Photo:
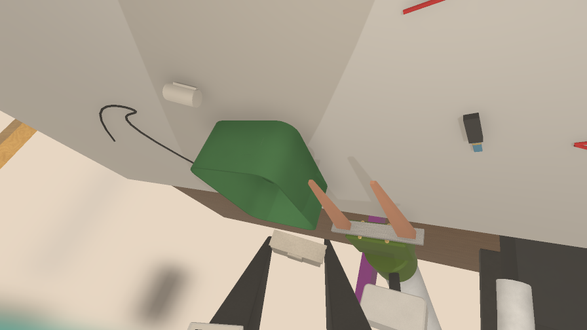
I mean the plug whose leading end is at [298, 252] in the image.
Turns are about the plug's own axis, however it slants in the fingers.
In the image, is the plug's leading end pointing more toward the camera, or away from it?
away

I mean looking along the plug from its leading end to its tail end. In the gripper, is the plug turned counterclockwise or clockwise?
counterclockwise

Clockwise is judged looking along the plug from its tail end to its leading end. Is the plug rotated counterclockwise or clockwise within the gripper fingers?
clockwise
